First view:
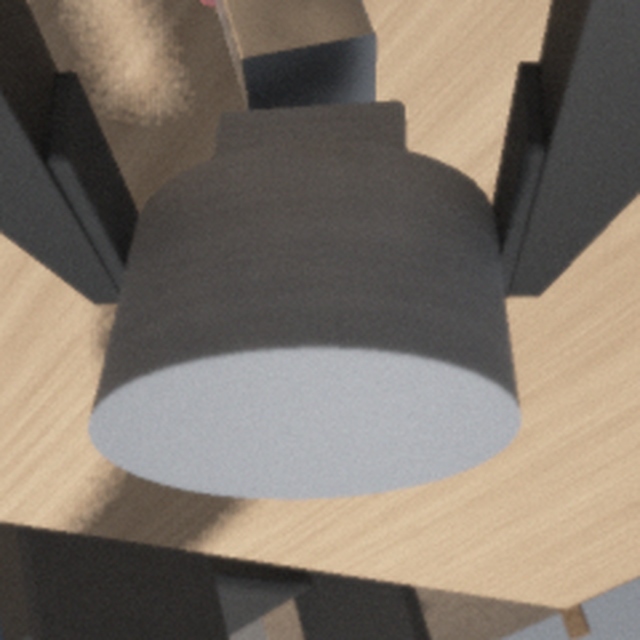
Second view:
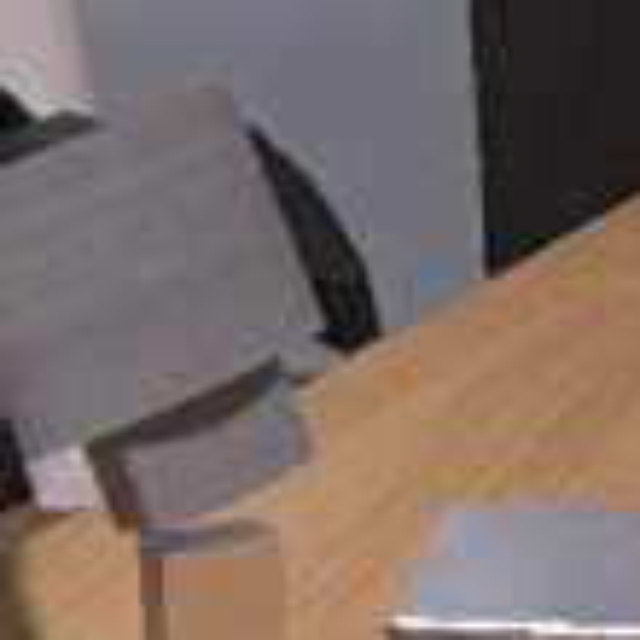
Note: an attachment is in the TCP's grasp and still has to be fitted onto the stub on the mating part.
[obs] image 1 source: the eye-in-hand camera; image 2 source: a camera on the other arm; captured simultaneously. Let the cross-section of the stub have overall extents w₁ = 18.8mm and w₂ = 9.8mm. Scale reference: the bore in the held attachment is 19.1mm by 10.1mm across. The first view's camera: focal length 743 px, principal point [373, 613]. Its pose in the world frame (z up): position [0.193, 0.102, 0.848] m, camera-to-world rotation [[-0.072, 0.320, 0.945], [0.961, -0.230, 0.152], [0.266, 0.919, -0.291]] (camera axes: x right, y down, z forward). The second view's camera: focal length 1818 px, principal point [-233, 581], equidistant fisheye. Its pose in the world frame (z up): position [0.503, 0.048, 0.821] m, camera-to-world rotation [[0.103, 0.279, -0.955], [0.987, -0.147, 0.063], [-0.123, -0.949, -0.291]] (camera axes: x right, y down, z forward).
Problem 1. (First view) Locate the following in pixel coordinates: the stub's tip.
[312, 81]
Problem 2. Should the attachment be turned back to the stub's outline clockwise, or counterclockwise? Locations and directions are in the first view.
clockwise
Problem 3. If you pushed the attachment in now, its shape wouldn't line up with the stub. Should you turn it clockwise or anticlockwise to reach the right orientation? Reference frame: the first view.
Turn it clockwise.
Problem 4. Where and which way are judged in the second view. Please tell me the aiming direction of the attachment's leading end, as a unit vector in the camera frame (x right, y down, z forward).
[0.40, 0.91, 0.12]
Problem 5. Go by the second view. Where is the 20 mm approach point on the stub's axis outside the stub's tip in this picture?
[201, 396]
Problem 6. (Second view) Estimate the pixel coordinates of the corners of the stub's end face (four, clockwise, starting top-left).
[135, 537], [255, 516], [284, 533], [160, 555]
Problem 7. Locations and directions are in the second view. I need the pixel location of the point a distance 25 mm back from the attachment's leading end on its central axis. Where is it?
[147, 326]
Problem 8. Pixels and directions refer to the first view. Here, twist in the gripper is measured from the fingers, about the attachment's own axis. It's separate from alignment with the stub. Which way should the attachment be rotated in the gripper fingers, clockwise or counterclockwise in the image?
Clockwise
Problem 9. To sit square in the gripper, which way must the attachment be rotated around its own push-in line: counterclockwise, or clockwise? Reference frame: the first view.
It must be rotated clockwise, by 2 degrees.
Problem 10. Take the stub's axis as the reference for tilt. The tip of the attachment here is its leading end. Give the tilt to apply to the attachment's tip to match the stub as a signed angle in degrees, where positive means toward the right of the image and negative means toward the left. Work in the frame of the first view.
-12°
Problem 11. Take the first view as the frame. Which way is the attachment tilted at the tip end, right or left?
Right
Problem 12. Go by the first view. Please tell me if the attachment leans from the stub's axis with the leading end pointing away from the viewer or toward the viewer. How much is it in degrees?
15° away
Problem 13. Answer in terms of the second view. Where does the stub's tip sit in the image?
[209, 535]
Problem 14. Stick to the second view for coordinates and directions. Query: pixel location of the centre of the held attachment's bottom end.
[216, 496]
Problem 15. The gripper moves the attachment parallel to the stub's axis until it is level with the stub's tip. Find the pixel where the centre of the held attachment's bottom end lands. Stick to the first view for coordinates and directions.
[305, 129]
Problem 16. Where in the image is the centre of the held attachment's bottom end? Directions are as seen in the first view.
[318, 167]
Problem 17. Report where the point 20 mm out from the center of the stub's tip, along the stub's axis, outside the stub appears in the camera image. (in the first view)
[348, 188]
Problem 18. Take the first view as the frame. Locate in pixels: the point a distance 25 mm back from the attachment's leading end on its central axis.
[311, 279]
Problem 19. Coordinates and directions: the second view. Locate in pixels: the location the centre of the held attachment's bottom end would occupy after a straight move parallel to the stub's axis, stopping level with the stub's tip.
[219, 549]
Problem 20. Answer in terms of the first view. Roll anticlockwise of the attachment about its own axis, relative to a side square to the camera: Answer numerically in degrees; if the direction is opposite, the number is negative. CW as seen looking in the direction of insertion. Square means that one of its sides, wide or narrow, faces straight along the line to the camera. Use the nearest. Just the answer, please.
10
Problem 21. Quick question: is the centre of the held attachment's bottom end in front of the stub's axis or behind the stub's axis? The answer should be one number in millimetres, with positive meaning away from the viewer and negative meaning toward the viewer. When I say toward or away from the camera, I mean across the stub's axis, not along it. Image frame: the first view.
6
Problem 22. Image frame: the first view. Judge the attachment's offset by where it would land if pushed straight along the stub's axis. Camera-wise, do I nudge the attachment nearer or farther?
nearer
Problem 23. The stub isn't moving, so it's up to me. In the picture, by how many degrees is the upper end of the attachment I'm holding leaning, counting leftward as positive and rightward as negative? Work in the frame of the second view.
18°
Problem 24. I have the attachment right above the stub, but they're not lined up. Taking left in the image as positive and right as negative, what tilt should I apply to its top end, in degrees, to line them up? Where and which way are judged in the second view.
-18°
